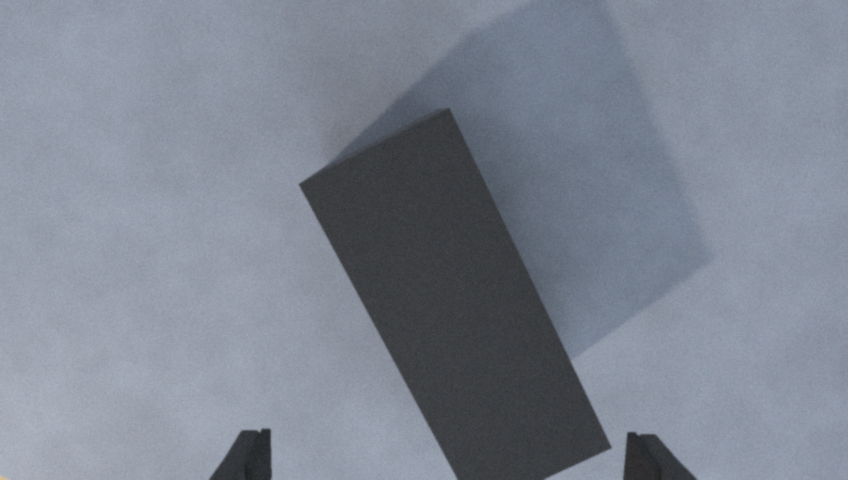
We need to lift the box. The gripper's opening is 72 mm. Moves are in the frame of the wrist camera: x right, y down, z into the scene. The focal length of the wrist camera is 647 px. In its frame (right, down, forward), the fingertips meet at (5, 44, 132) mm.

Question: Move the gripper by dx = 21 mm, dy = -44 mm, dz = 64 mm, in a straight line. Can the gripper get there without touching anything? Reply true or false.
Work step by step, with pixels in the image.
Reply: Path of the gripper's tip: (449, 454) to (509, 237)
Height above the table: 168 mm to 97 mm
Nothing is in the way.
Answer: true
